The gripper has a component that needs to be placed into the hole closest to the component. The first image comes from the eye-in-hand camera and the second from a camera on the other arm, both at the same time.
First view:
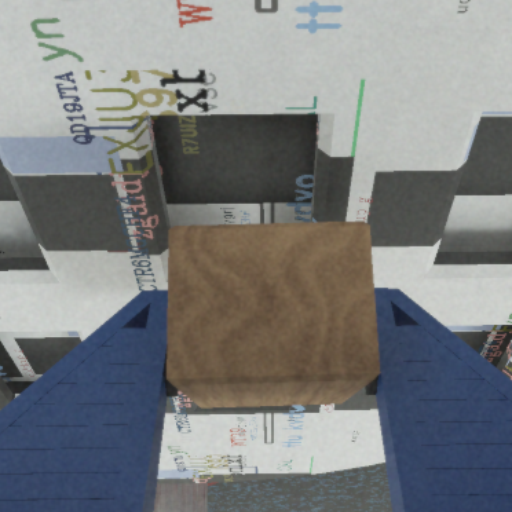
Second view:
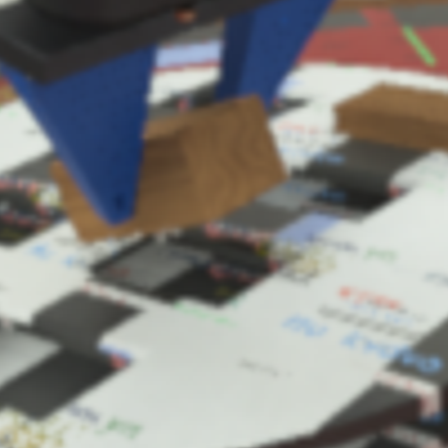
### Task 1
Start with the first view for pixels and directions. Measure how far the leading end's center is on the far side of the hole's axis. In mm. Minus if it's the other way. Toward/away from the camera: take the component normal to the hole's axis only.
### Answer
-7
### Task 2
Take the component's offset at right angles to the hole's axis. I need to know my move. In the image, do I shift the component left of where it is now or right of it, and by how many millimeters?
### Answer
Left of it, 5 mm
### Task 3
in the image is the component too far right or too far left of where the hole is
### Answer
too far right
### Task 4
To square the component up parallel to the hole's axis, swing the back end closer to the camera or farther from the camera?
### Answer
closer
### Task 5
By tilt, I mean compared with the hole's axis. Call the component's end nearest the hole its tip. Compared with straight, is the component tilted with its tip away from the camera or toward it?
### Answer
It's tilted with its tip toward the camera.
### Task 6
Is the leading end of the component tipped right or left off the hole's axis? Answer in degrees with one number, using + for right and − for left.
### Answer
-1.1
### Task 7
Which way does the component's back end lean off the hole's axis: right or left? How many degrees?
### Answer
1.1° right
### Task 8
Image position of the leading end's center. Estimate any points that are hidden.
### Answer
[268, 263]
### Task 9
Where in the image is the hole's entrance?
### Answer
[238, 209]
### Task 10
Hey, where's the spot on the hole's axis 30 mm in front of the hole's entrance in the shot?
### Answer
[236, 367]
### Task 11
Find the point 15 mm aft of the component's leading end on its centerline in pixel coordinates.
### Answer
[271, 358]
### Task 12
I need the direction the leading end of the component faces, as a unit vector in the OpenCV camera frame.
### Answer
[-0.03, -0.95, 0.31]
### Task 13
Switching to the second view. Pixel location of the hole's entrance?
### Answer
[183, 259]
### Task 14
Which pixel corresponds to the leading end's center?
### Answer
[181, 213]
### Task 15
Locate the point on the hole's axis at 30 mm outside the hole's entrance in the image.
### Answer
[167, 142]
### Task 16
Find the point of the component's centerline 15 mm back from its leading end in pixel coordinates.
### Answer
[158, 152]
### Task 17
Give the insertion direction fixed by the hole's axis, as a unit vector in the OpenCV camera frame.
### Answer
[0.08, 0.83, 0.56]
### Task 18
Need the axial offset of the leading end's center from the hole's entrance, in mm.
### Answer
15
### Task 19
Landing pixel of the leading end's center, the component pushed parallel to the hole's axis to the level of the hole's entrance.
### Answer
[190, 274]
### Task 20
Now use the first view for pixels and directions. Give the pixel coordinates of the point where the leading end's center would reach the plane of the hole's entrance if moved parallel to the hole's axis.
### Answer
[267, 186]
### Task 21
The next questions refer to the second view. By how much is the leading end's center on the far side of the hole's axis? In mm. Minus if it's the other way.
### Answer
-9
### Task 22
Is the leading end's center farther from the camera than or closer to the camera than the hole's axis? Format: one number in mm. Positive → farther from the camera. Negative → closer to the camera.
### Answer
-9
